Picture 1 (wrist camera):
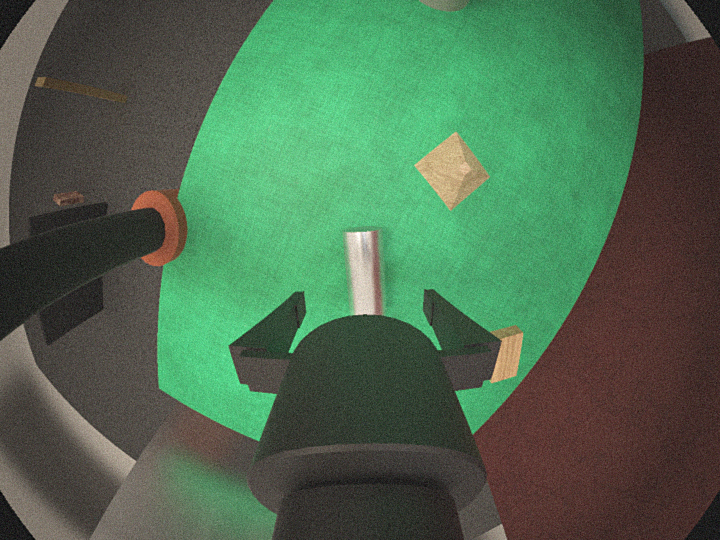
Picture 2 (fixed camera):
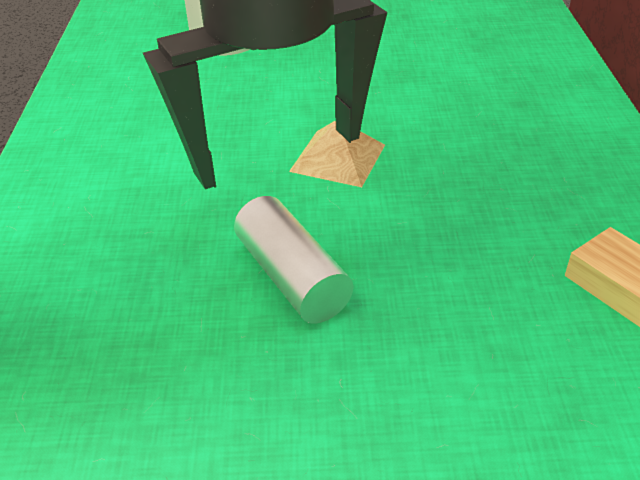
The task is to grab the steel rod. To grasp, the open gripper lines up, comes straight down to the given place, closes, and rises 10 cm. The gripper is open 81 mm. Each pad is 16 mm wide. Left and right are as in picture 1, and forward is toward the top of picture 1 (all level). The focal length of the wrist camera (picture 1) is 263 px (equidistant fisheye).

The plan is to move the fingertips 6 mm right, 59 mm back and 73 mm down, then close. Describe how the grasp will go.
The fingers miss it, and close on air.

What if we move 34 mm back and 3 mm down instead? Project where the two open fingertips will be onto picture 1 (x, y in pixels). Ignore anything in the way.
(310, 342) and (418, 340)

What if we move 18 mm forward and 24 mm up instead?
(294, 290) and (434, 288)

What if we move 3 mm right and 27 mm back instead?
(312, 336) and (423, 333)

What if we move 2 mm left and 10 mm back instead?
(303, 315) and (419, 313)

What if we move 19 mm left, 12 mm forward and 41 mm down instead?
(292, 268) and (391, 266)

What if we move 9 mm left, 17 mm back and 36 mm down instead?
(305, 302) and (402, 301)

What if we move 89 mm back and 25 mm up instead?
(311, 417) and (415, 416)
